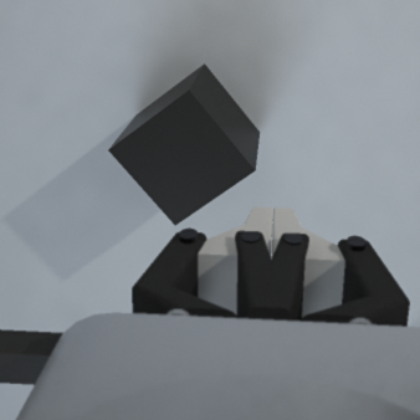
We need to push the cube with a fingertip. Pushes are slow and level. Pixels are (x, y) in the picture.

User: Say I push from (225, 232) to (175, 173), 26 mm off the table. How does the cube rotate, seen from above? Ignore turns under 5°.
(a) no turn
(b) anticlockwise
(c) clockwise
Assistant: c
